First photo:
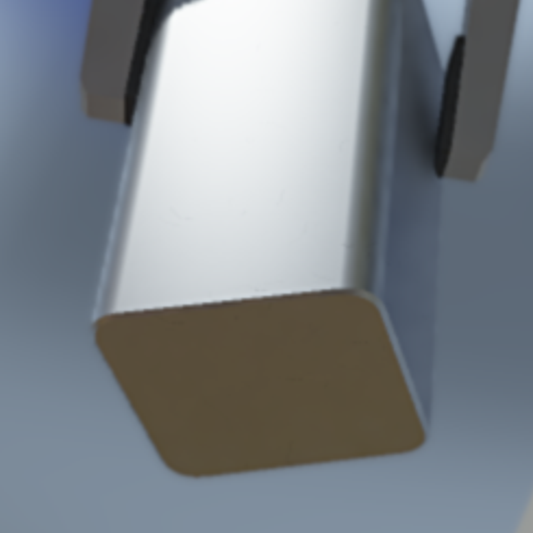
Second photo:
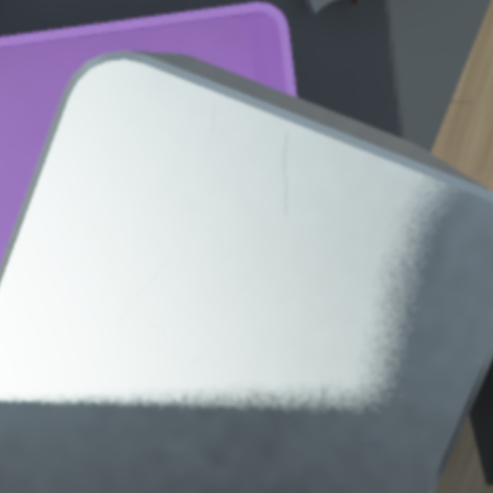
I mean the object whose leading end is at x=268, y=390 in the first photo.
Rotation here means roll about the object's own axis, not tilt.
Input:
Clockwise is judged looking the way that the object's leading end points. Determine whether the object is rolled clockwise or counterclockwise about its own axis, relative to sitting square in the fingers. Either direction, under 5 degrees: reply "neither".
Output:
Clockwise

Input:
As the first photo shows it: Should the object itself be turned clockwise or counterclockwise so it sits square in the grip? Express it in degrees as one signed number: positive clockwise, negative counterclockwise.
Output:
+21

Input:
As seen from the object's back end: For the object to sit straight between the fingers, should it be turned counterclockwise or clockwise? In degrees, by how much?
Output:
Counterclockwise, 21 degrees

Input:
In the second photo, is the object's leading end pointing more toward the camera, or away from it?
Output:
Away

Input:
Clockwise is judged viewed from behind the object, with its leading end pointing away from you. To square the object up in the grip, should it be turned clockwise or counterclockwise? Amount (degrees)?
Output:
Counterclockwise, 21 degrees
